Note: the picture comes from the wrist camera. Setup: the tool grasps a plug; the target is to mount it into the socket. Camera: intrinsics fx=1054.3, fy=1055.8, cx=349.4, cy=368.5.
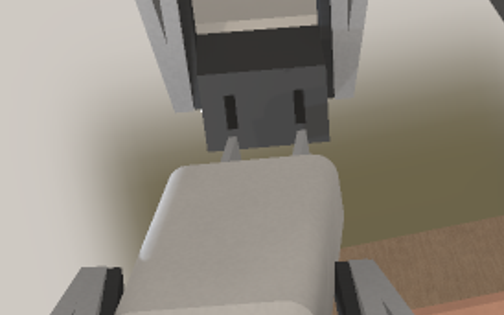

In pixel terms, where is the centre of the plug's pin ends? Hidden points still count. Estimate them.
(270, 148)
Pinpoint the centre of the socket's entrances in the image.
(265, 109)
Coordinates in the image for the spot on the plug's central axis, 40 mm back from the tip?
(239, 268)
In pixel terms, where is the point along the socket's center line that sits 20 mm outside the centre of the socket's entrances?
(271, 163)
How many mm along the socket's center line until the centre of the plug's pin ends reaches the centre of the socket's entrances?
7 mm
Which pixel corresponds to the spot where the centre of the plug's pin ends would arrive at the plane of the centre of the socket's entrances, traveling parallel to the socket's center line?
(268, 130)
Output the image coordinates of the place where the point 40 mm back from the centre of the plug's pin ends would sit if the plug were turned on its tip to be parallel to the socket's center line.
(283, 274)
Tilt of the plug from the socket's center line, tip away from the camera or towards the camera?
Away
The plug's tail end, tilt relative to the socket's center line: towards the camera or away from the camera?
Towards
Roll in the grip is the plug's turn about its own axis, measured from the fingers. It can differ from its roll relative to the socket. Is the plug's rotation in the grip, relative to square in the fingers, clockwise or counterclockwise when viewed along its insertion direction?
Counterclockwise
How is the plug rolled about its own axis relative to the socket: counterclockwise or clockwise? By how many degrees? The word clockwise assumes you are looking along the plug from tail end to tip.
Counterclockwise, 5 degrees
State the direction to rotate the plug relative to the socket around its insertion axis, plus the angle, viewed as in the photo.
clockwise, 5°
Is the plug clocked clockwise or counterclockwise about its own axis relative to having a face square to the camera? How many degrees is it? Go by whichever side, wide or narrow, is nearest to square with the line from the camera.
Counterclockwise, 23 degrees
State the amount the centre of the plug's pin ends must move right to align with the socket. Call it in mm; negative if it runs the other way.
0
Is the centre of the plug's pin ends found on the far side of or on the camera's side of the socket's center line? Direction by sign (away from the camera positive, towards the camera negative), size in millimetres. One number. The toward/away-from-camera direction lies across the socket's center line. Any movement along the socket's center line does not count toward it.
4
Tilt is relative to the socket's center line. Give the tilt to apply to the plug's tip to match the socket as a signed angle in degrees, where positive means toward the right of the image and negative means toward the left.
-10°
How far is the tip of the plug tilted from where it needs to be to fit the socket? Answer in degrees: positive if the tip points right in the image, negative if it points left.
+10°
